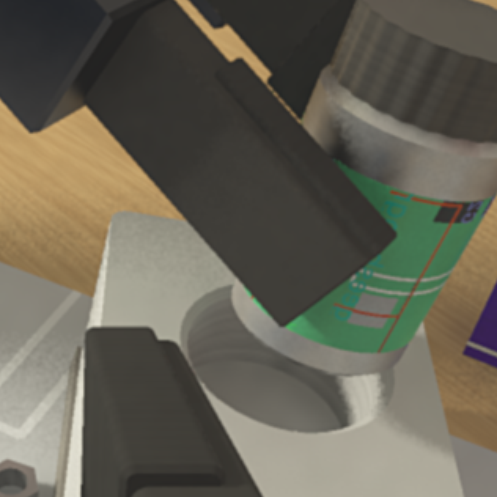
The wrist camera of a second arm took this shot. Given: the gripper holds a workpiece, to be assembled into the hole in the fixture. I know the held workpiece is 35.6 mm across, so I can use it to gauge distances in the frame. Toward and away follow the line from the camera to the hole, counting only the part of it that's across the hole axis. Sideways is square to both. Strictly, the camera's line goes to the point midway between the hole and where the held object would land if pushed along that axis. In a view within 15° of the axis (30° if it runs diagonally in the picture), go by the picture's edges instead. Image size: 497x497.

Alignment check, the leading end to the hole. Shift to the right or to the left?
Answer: left
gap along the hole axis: 9.6 mm
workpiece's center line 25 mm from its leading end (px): (366, 217)
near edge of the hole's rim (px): (258, 414)
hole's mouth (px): (286, 352)
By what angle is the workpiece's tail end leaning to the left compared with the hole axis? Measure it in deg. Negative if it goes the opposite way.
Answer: -2
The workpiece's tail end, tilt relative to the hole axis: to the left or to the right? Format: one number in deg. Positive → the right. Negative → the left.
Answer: 2
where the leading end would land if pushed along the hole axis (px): (297, 359)
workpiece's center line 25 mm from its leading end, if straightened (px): (359, 223)
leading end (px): (313, 325)
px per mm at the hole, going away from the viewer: 3.1
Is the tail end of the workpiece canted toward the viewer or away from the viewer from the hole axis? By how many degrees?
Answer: 8° away
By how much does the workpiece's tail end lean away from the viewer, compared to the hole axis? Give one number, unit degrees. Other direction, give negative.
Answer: 8
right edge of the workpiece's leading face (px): (388, 357)
